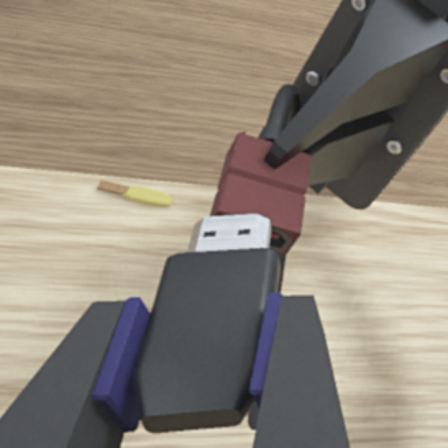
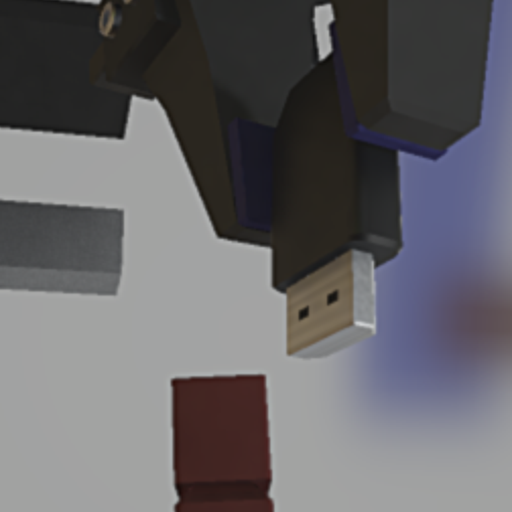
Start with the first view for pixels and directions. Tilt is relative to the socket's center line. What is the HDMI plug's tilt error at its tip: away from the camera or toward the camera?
The tip is off by 3.8° away from the camera.
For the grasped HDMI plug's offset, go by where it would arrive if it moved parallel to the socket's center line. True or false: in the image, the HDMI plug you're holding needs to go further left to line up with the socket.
False
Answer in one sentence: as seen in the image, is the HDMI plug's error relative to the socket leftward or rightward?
Its error is leftward.
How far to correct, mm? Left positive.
-4.5 mm
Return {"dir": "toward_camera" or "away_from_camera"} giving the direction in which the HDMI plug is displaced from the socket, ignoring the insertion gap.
{"dir": "toward_camera"}
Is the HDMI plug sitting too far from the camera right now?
No
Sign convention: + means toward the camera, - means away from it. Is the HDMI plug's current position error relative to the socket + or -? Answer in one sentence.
The error is +.
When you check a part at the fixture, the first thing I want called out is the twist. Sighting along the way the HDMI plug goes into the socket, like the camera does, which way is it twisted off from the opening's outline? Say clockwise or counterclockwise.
counterclockwise
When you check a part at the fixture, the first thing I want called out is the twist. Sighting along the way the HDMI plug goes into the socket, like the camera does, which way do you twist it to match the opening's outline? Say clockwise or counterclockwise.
clockwise
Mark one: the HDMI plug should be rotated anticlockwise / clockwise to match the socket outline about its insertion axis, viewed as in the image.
clockwise
